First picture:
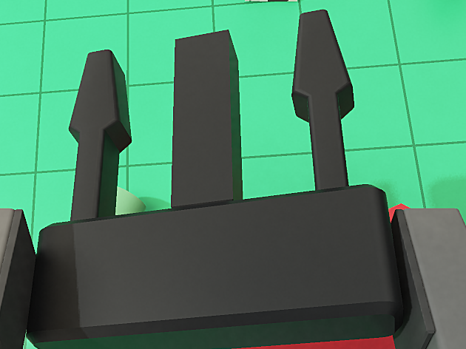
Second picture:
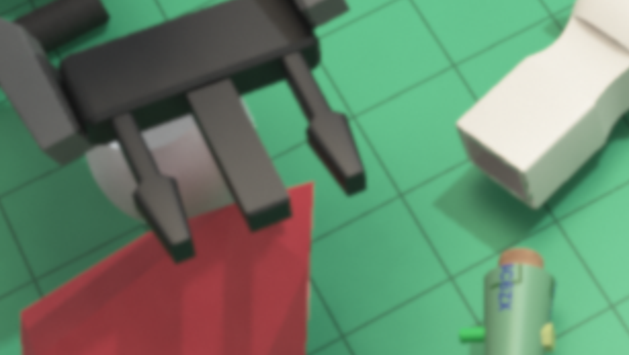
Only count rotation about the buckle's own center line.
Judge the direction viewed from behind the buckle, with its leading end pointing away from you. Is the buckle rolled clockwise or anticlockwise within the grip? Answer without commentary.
anticlockwise

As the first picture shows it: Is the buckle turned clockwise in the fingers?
no

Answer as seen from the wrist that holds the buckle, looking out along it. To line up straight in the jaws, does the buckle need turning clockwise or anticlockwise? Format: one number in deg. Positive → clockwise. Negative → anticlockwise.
15

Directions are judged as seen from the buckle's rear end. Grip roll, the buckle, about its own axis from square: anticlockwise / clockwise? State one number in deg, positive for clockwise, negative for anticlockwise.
-15

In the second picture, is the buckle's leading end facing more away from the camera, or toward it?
toward
